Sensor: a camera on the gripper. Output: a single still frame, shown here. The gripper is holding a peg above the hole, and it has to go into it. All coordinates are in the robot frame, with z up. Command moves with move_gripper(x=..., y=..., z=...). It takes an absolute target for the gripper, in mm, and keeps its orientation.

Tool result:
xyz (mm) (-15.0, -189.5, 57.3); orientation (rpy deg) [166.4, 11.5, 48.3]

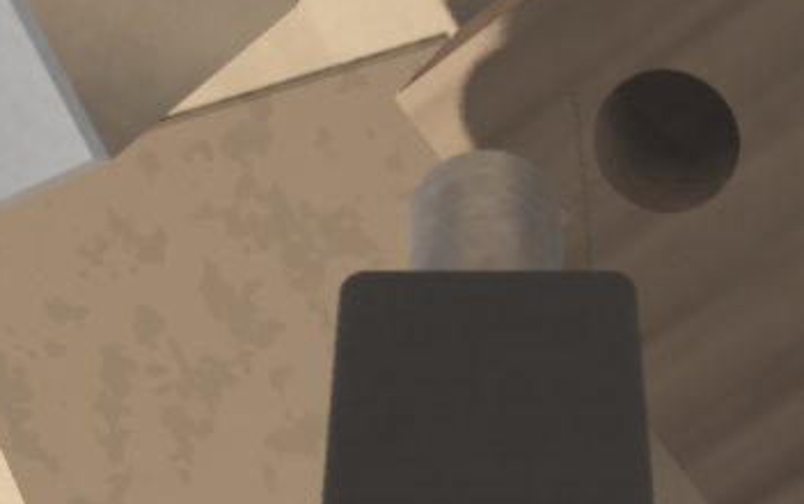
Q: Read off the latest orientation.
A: [166.4, 11.5, 48.3]

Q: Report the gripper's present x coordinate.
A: -15.0

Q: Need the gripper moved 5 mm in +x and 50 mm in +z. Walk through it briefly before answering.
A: Now at (-15.0, -189.5, 57.3)
Move by (5.0, 0.0, 50.0)
x: -15.0 + 5.0 = -10.0
y: -189.5 + 0.0 = -189.5
z: 57.3 + 50.0 = 107.3
Answer: move_gripper(x=-10.0, y=-189.5, z=107.3)
